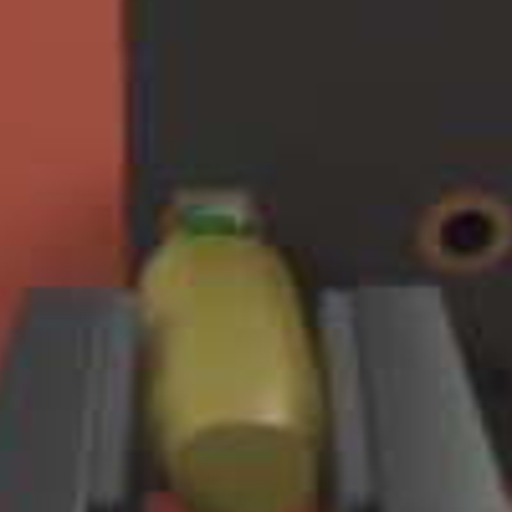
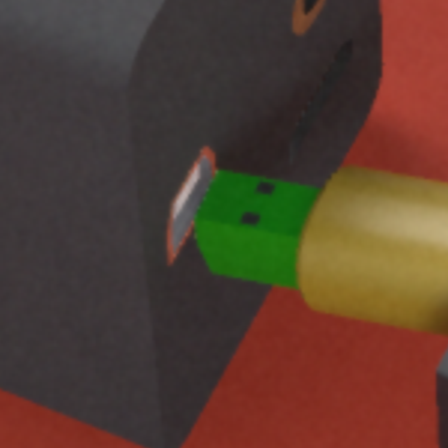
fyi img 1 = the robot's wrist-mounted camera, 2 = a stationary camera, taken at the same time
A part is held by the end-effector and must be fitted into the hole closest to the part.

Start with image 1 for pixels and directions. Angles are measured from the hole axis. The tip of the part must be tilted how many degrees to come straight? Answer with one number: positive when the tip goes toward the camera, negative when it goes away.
+15°
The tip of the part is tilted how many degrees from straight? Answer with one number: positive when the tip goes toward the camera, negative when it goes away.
-15°
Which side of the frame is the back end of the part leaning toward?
Right
